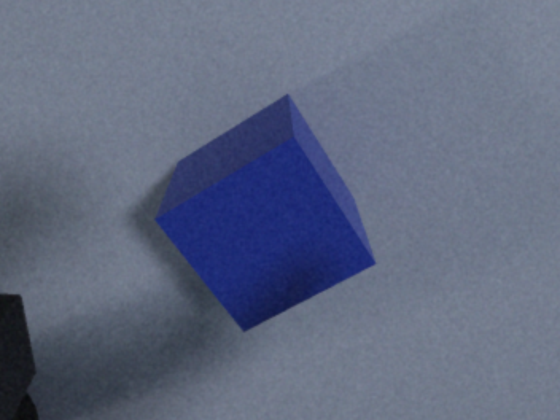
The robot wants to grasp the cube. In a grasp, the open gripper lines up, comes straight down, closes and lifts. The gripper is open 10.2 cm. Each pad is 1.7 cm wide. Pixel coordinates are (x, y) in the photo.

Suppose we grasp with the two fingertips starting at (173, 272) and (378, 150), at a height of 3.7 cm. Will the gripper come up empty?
No
